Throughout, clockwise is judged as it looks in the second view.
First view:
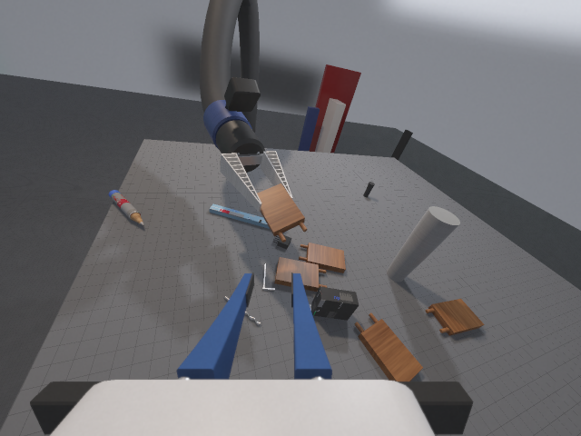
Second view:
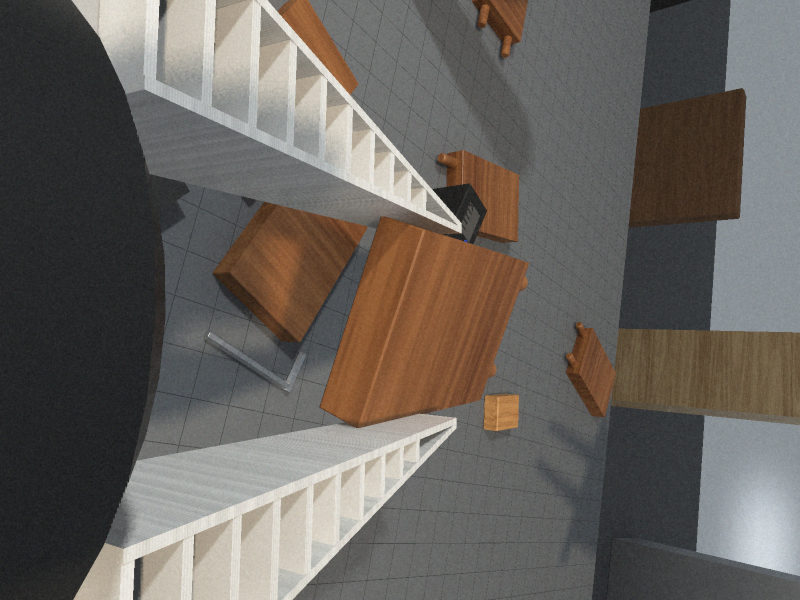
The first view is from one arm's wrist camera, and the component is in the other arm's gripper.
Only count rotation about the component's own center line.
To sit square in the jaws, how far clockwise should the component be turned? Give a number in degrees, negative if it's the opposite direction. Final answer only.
-19
